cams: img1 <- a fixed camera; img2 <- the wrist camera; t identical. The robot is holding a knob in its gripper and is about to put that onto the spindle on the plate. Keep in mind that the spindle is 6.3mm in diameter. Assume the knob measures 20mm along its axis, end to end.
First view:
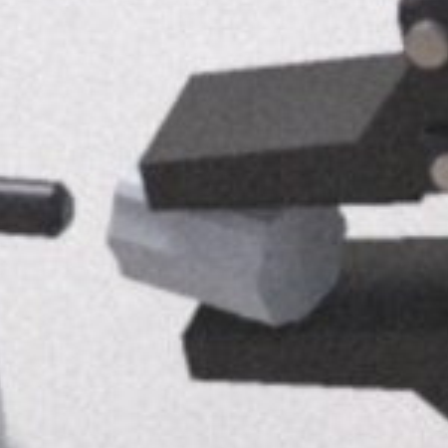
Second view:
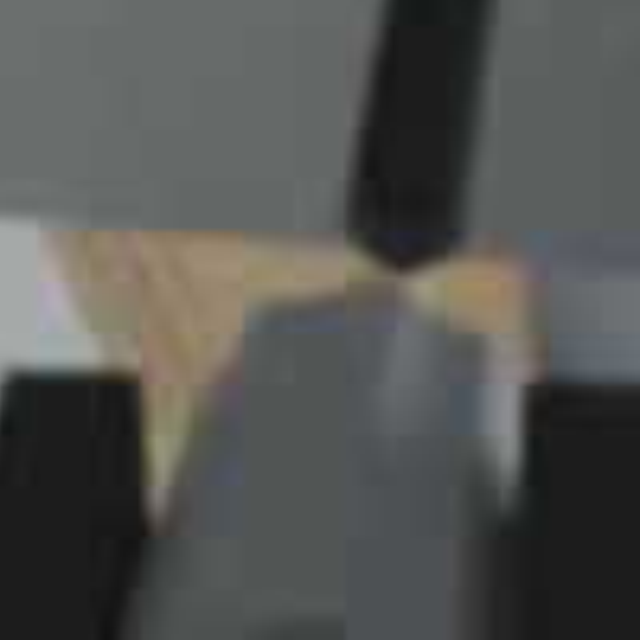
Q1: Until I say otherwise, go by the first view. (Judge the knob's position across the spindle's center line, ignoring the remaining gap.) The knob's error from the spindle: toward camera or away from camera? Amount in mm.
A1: Away from camera, 1.9 mm.
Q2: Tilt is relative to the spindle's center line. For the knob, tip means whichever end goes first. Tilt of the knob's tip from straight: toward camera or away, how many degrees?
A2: Away, 17°
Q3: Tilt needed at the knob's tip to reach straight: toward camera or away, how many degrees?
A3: Toward, 17°
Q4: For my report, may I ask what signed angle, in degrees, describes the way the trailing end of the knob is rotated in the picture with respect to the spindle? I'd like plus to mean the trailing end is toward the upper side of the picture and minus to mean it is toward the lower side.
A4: -10°
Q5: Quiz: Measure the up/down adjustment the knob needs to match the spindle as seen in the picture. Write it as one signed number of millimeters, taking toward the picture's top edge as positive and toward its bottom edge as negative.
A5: -0.8 mm
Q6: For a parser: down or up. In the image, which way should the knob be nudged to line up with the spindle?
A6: down
